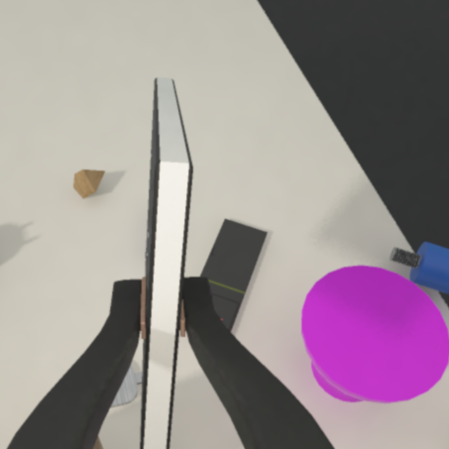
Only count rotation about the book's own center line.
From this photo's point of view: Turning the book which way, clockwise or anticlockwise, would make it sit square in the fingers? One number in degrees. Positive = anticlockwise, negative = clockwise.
5
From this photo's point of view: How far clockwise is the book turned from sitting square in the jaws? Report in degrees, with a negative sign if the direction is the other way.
5
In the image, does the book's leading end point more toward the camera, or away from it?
away
